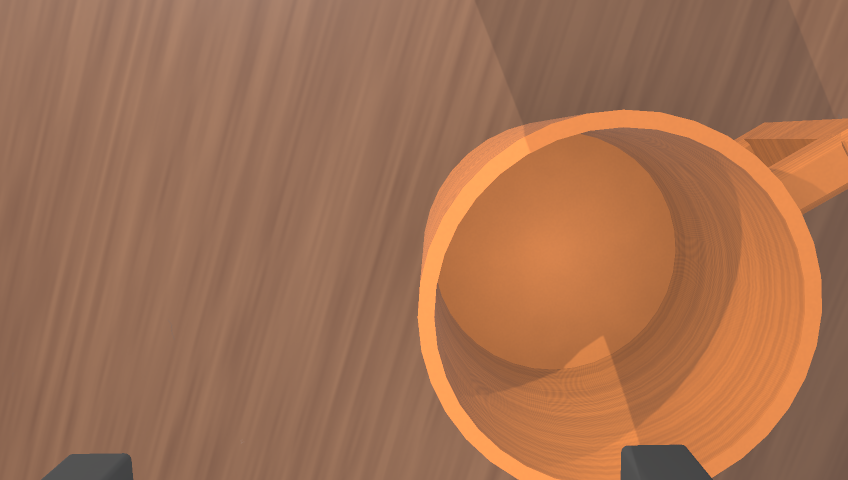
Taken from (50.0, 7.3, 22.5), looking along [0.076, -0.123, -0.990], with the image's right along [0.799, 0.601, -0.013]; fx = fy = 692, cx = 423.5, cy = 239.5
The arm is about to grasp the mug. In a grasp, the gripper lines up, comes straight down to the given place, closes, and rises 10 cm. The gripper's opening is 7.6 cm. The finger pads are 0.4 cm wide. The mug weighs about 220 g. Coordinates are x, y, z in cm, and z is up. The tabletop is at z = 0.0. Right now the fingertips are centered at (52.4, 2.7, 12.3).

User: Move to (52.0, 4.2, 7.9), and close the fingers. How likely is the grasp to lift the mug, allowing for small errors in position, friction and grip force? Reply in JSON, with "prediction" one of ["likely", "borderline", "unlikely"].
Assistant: {"prediction": "borderline"}

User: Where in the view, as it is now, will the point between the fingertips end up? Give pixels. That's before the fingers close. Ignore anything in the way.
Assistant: (423, 311)

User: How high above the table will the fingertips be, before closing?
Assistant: 7.9 cm

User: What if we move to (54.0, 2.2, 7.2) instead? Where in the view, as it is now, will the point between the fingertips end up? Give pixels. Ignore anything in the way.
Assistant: (440, 421)

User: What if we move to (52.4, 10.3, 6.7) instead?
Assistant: (599, 94)
